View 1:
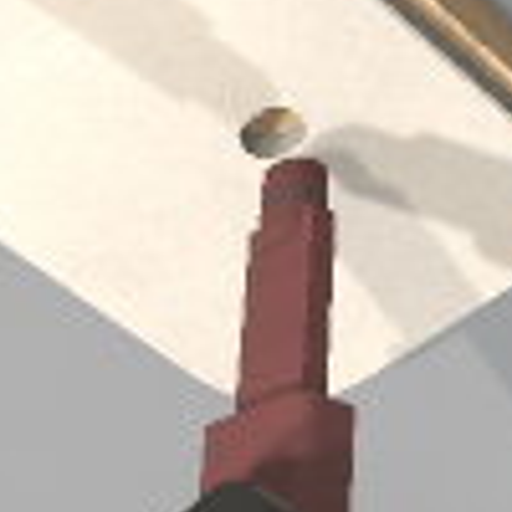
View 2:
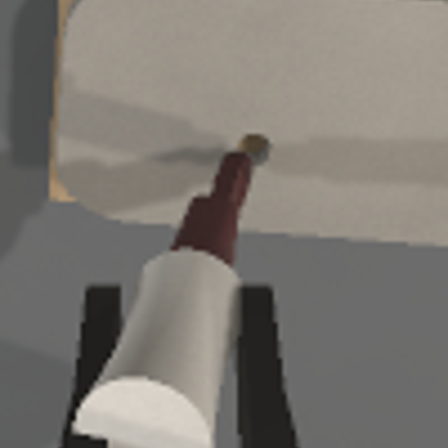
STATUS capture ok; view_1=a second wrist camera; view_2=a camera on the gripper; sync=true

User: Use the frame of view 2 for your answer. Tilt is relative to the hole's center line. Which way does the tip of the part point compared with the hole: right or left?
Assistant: Right
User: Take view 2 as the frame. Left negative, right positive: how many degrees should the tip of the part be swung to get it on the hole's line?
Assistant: -10°
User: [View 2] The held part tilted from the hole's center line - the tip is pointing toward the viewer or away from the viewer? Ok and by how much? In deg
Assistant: 18° away
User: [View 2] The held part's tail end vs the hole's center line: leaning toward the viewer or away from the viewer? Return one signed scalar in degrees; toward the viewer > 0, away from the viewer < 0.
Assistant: +18
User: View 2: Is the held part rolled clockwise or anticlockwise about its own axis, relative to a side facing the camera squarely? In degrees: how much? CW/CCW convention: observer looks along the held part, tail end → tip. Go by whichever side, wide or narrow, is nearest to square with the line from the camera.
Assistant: Hard to tell from this view: somewhere between 7° clockwise and 26° anticlockwise. I'd look again from closer, or from another side.
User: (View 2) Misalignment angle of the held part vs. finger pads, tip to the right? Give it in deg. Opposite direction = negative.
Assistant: +11
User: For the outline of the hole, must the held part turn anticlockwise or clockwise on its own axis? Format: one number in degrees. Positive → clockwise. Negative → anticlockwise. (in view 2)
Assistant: +3
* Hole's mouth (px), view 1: (272, 133)
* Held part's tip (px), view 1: (295, 172)
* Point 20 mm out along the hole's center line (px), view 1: (260, 287)
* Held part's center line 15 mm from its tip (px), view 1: (285, 325)
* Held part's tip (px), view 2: (236, 169)
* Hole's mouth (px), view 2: (252, 151)
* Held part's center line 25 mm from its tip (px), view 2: (208, 250)
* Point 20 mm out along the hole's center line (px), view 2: (261, 246)
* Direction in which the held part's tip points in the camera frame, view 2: [0.19, -0.31, 0.93]
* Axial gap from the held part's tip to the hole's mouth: 4 mm
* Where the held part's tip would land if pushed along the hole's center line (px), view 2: (235, 153)
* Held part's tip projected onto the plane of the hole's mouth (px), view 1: (297, 145)
